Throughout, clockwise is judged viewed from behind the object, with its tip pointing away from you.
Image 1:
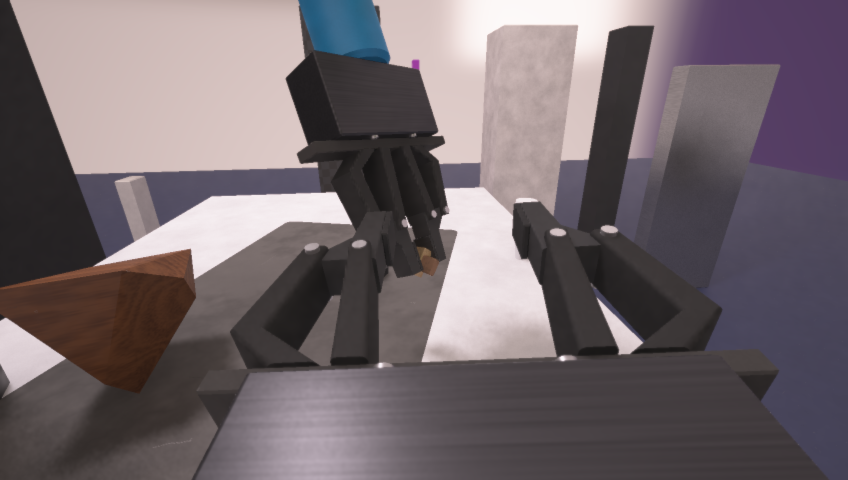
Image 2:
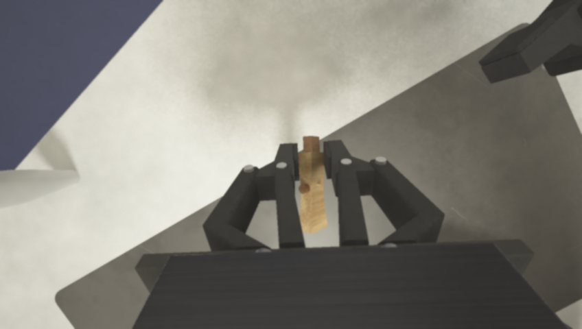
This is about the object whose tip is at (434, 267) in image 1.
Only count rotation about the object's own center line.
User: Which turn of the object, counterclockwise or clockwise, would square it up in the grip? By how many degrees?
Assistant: clockwise, 32°
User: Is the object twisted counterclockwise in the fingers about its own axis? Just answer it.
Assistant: yes
